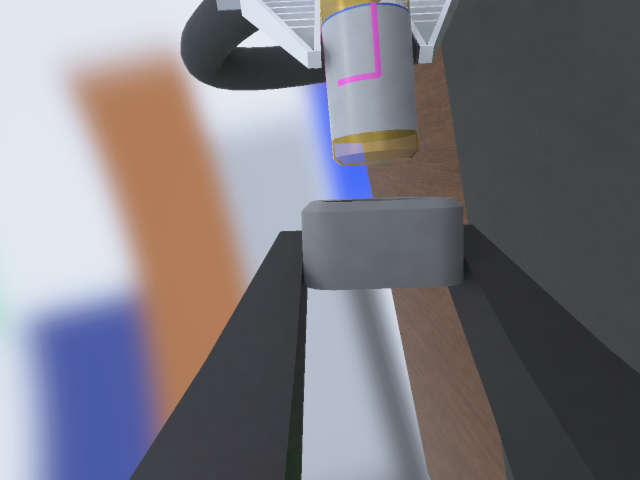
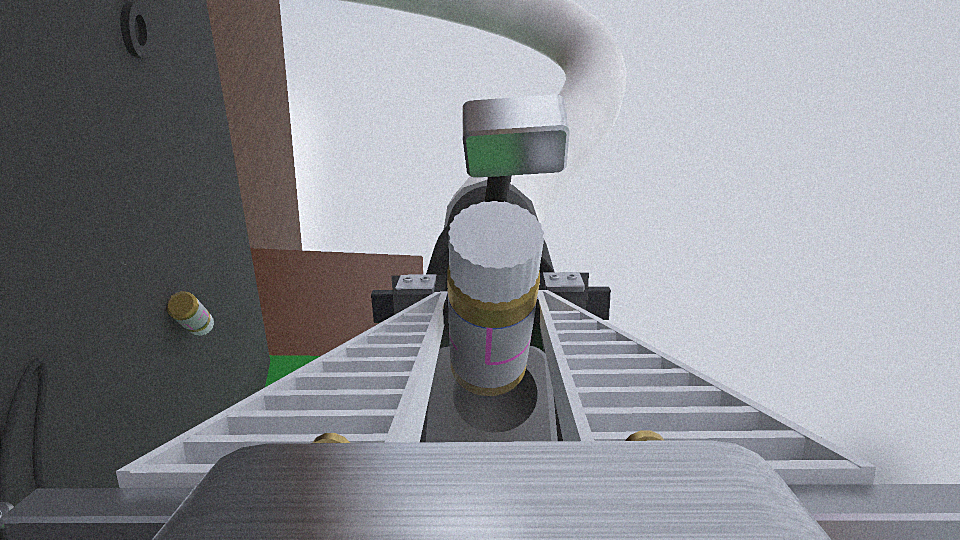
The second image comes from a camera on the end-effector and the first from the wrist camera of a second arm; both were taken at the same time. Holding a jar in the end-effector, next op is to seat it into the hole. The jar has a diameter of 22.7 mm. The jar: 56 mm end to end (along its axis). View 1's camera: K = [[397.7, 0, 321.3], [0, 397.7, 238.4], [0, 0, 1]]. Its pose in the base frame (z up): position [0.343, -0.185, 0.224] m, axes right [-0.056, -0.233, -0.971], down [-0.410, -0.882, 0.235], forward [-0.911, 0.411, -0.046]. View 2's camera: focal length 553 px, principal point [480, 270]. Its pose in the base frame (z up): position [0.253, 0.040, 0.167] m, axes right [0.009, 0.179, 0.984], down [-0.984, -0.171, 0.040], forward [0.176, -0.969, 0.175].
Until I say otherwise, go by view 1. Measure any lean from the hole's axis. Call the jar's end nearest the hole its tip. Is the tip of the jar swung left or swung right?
It's swung right.
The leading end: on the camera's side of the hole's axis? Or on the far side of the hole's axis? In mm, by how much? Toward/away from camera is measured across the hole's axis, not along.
3 mm to the camera's side
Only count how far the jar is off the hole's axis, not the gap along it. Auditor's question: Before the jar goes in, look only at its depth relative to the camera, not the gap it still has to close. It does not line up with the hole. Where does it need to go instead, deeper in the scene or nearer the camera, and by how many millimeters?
Deeper in the scene, 3 mm
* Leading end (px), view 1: [376, 162]
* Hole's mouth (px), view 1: [368, 200]
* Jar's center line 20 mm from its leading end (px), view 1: [370, 85]
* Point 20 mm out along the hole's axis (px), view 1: [366, 127]
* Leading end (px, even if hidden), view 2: [488, 365]
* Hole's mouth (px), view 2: [495, 392]
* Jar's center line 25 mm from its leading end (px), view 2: [491, 315]
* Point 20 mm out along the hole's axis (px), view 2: [494, 357]
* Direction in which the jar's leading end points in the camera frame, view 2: [-0.02, 0.66, 0.75]
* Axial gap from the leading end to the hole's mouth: 10 mm
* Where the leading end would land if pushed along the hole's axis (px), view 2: [488, 382]
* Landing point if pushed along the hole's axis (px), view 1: [376, 200]
